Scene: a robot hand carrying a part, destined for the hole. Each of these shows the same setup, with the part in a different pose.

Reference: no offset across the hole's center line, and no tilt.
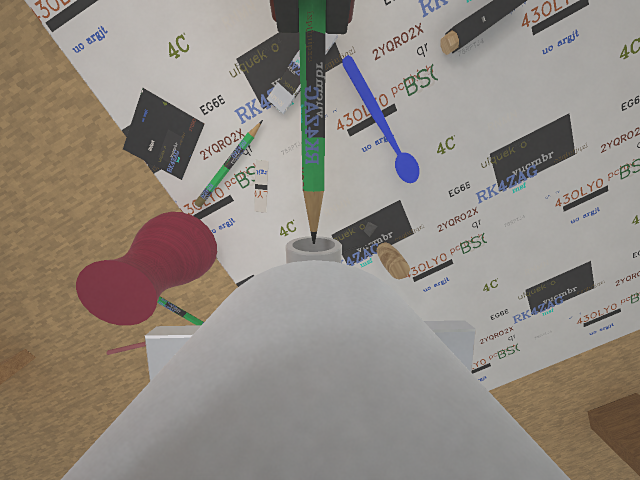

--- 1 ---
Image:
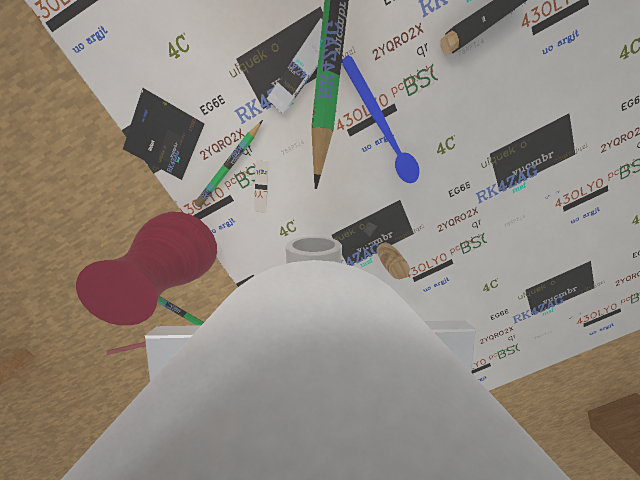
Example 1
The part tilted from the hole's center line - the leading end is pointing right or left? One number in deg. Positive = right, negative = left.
-7
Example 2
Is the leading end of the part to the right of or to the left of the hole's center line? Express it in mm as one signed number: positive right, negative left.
+1
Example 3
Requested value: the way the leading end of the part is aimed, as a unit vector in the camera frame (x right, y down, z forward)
[-0.12, 0.98, 0.16]

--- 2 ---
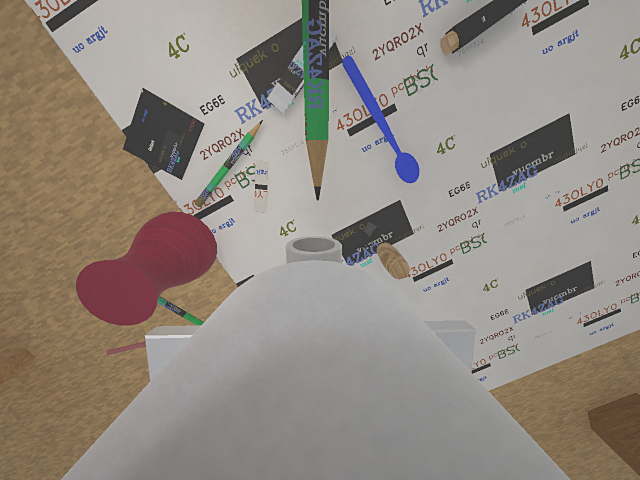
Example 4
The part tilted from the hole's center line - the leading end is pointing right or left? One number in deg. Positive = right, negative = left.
+1
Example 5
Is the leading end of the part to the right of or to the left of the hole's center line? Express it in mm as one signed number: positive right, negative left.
+2
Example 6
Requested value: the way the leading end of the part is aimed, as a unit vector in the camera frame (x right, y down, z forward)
[0.00, 0.94, 0.33]

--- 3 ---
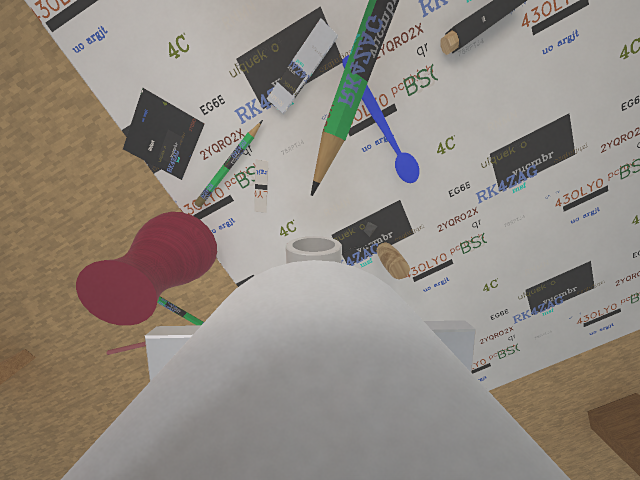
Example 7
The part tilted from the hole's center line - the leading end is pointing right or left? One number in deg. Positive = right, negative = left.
-21
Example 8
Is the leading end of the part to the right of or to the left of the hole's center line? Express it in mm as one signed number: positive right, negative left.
-1
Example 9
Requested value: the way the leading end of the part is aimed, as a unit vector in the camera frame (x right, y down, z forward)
[-0.36, 0.89, 0.29]

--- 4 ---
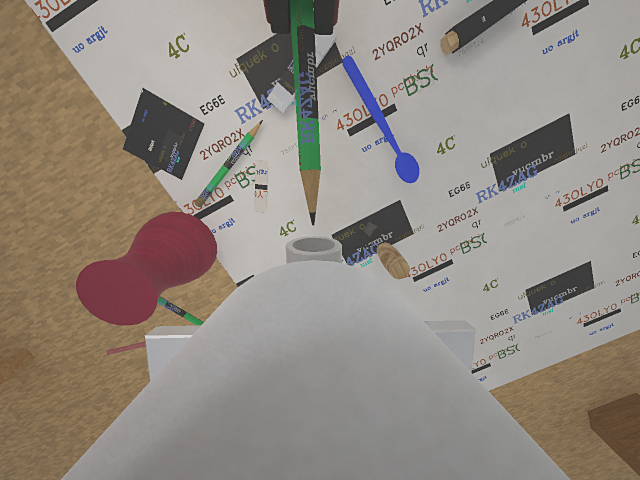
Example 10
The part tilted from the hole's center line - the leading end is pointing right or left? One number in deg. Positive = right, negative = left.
+3
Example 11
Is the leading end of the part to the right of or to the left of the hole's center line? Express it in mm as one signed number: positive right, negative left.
0
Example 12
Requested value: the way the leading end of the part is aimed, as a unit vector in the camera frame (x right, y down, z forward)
[0.05, 0.99, 0.16]

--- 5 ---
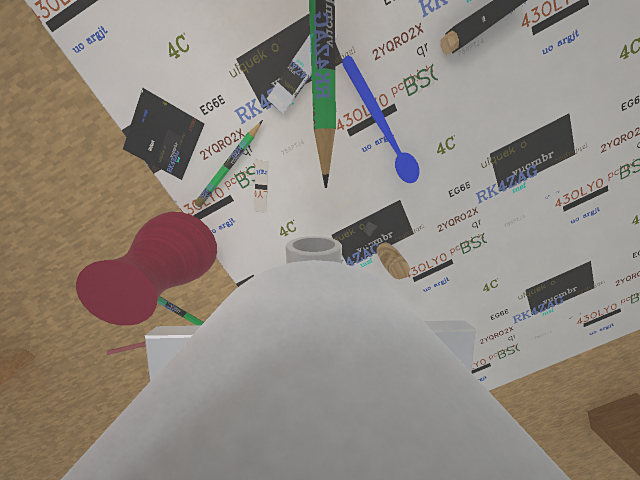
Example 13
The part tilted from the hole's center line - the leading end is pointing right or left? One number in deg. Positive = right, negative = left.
+2
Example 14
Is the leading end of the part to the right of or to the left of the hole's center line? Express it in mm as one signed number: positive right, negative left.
+5
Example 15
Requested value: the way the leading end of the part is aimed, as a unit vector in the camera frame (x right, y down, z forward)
[0.03, 0.95, 0.32]

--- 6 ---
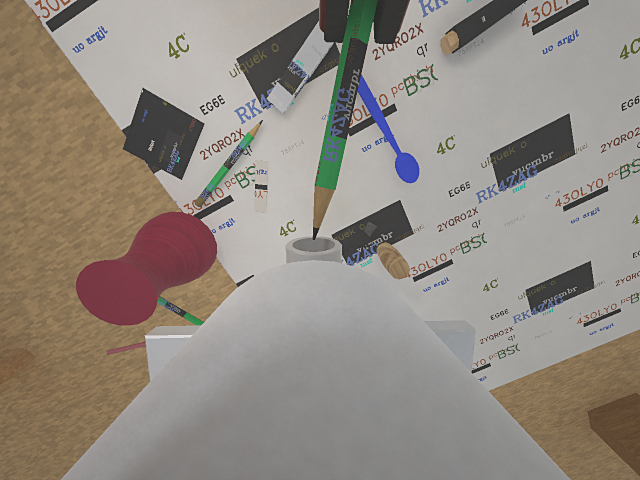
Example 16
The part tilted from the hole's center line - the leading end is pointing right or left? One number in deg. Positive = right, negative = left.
-12
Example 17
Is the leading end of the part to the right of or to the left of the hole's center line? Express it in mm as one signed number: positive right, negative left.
0
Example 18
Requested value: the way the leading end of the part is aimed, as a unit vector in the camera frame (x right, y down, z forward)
[-0.21, 0.94, 0.26]

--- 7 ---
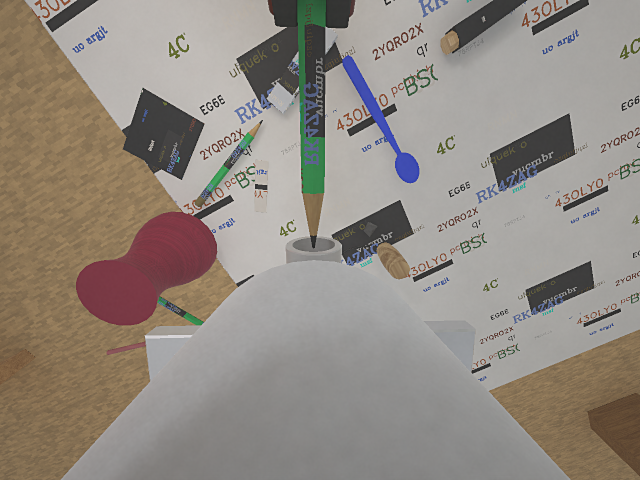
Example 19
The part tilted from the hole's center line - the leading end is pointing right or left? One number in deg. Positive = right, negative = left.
0
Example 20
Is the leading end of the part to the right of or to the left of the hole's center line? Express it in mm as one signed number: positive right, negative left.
0
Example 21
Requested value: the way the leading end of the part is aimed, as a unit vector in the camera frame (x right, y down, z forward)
[-0.01, 0.95, 0.32]
